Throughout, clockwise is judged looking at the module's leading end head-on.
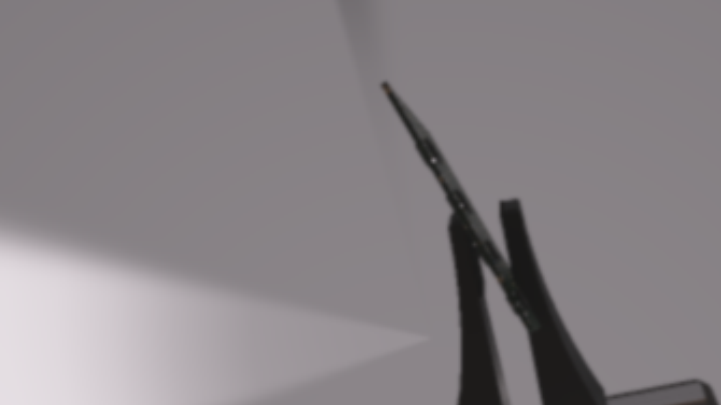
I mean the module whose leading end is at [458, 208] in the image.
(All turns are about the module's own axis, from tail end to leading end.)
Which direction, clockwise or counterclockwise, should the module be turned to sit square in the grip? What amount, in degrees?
Clockwise, 20°
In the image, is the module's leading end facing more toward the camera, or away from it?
Toward
